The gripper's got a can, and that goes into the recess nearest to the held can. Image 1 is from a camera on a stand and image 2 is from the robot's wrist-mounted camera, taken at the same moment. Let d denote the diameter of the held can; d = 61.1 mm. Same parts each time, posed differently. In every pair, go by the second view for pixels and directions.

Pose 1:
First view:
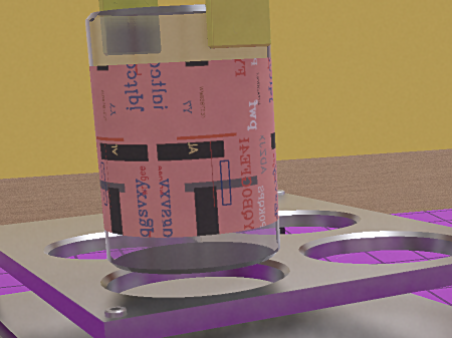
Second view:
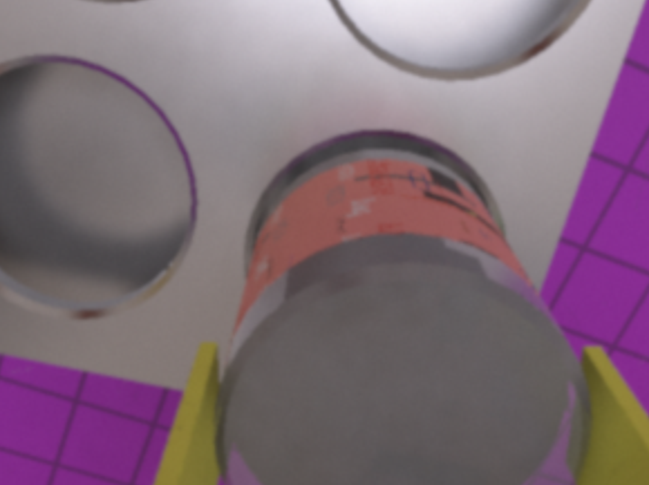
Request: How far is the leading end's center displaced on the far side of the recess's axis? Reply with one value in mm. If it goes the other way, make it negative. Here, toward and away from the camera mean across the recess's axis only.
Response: 0.0
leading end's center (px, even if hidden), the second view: (375, 271)
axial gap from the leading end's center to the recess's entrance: 6.6 mm

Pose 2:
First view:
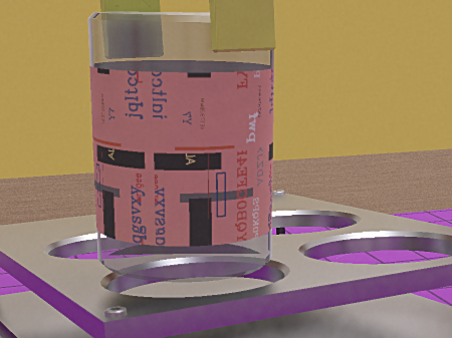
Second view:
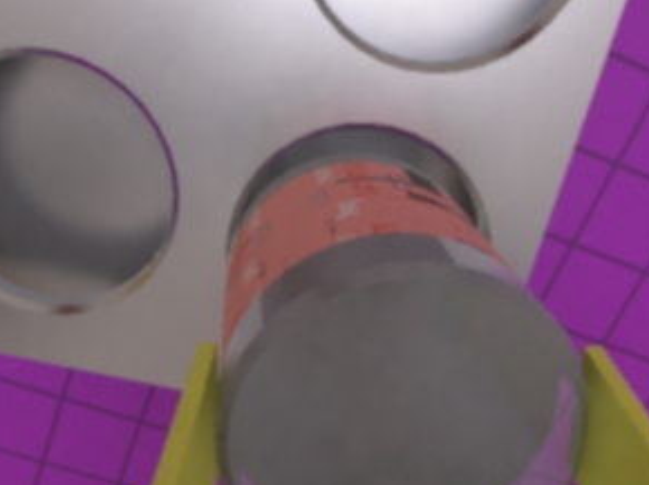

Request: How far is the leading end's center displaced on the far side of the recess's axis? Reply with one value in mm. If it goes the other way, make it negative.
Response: +2.3
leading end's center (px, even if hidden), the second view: (350, 274)
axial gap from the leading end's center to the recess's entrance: 5.6 mm

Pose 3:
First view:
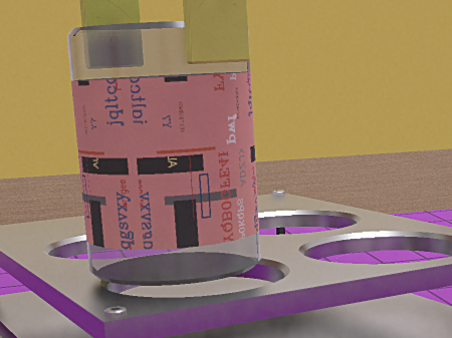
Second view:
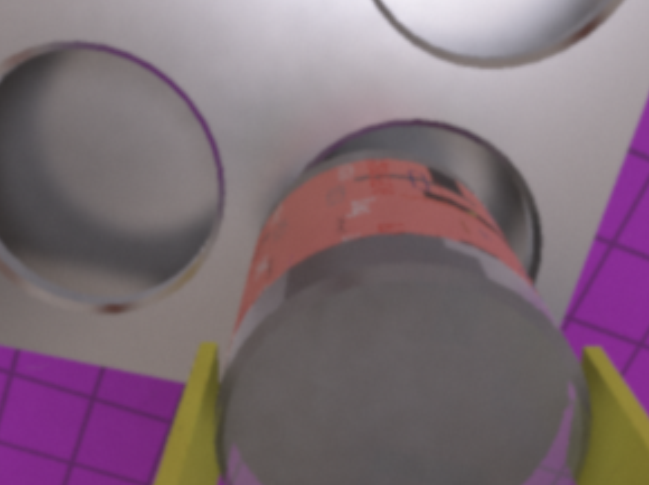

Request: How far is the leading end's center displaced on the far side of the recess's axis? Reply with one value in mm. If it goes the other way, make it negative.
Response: +1.4
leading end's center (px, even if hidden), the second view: (375, 271)
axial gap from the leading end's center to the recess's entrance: 2.2 mm

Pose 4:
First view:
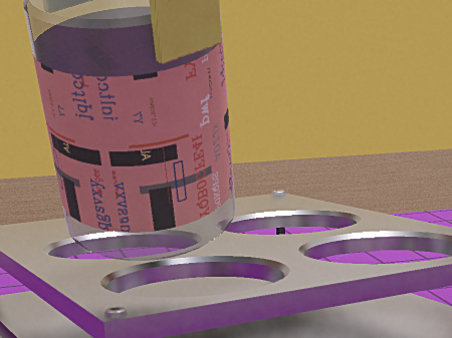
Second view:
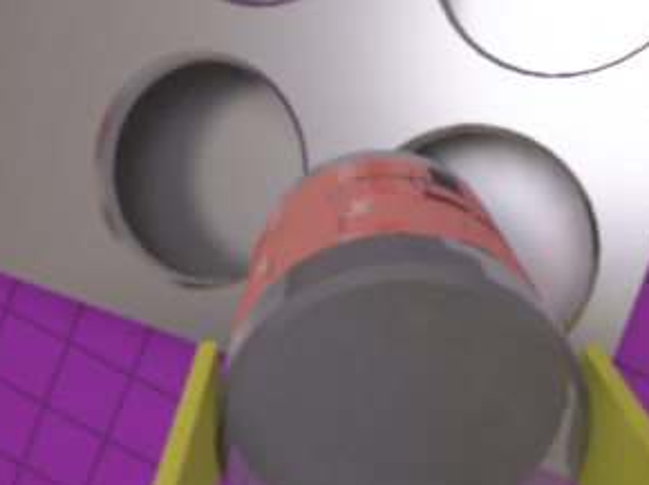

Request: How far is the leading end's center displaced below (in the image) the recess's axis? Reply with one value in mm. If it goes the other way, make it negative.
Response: +3.1
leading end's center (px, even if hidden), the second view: (375, 271)
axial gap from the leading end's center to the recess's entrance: 19.5 mm

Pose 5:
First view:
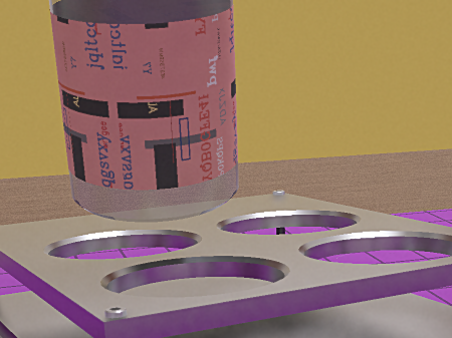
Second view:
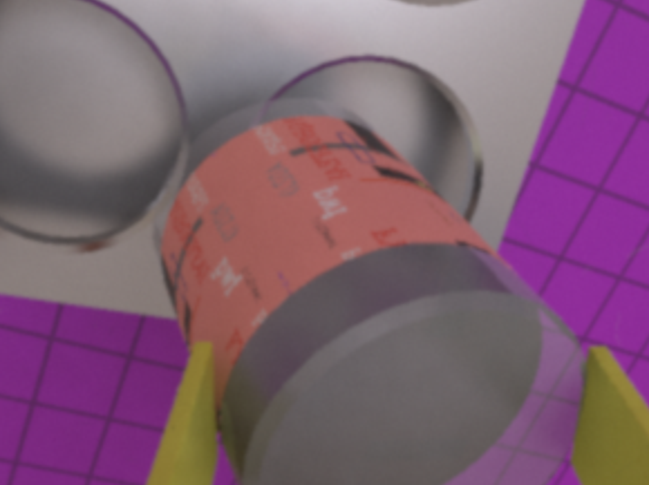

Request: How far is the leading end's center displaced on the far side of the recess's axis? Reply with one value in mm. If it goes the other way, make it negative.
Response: -9.1
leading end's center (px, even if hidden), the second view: (279, 221)
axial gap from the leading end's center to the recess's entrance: 27.8 mm
